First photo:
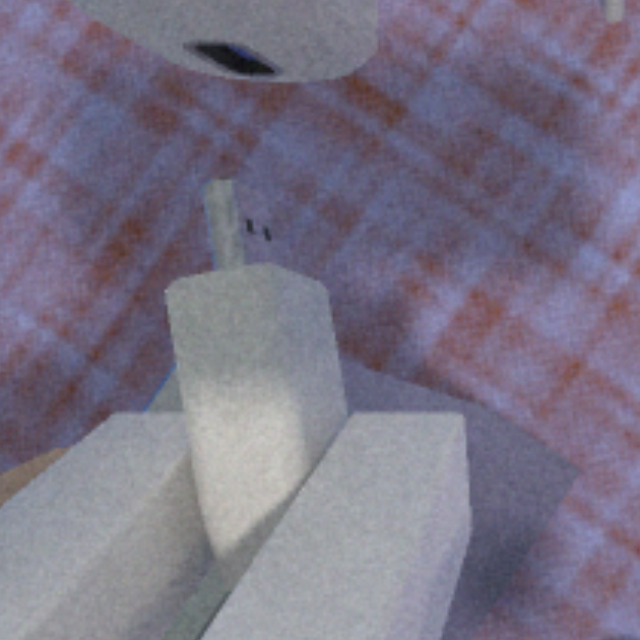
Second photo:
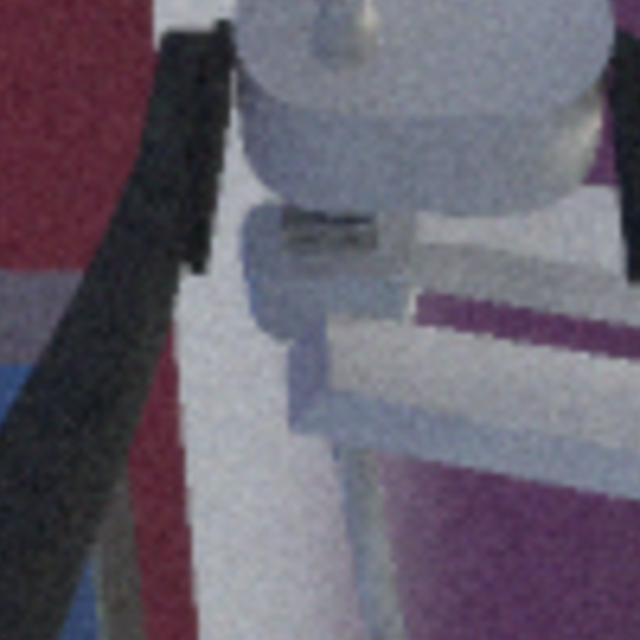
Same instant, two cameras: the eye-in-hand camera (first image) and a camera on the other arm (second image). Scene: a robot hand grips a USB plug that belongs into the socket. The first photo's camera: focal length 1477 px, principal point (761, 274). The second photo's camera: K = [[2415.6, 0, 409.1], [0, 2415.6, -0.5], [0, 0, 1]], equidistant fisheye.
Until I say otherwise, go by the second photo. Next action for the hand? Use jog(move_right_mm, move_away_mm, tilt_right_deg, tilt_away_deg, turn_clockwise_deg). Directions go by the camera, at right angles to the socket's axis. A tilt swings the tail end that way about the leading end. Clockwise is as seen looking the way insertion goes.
jog(1.4, 0.4, -1, -12, -3)
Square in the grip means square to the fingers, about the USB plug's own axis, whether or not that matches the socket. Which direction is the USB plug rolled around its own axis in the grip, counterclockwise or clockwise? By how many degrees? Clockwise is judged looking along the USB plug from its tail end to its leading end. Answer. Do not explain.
0°
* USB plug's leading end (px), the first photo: (233, 188)
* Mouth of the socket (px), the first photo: (236, 59)
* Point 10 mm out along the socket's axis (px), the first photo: (230, 197)
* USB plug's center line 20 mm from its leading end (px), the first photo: (279, 463)
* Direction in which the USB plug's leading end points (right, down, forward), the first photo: [-0.20, -0.97, 0.12]
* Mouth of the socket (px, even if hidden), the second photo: (345, 154)
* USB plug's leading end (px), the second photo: (328, 214)
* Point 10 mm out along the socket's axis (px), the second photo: (345, 216)
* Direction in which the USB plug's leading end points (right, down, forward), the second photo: [0.01, -0.39, -0.92]
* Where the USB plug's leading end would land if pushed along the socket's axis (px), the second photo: (326, 158)
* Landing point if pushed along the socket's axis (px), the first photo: (238, 64)
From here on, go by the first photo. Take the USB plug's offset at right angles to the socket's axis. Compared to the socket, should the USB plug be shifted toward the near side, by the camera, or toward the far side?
Toward the near side, 1.5 mm.
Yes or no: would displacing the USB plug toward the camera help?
Yes
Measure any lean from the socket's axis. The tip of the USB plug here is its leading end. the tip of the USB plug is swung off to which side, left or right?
left
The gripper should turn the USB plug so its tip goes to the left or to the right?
So the tip goes to the right.
